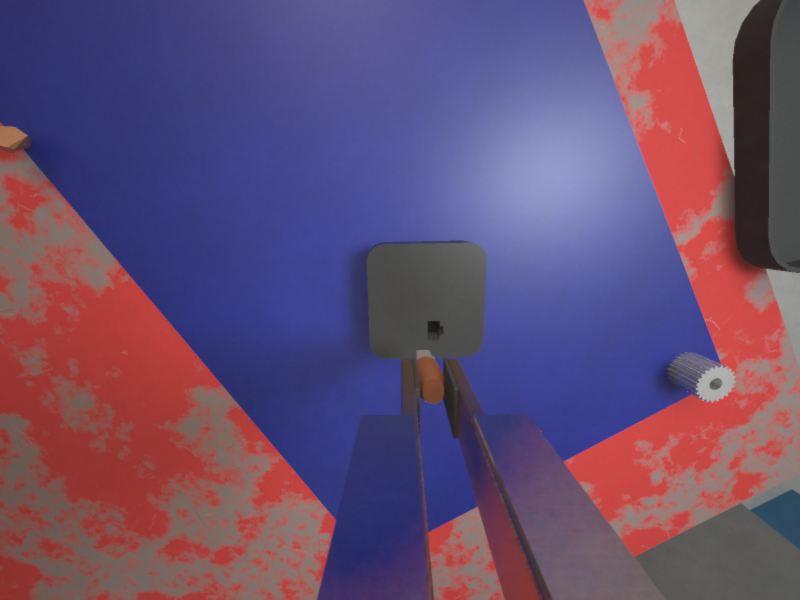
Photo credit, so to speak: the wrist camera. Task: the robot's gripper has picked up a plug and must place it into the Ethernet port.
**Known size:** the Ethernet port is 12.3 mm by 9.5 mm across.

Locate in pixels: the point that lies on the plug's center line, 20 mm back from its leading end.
(427, 374)

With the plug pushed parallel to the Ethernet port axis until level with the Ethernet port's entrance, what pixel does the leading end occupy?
(417, 342)

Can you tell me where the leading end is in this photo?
(422, 361)

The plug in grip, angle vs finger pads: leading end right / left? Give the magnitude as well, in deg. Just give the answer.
2° left

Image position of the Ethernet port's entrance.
(433, 331)

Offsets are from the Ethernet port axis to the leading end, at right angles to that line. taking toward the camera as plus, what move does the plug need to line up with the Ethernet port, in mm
+3 mm

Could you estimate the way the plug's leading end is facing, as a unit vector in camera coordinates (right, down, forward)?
[-0.03, -0.11, 0.99]

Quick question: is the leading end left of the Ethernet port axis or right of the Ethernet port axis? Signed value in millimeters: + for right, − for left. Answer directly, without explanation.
-11

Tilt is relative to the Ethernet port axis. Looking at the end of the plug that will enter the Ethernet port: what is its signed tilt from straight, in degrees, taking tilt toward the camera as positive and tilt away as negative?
-7°

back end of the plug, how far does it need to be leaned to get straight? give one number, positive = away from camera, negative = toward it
+7°

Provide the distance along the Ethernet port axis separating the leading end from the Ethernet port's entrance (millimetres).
26

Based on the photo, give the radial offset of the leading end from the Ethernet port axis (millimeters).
12
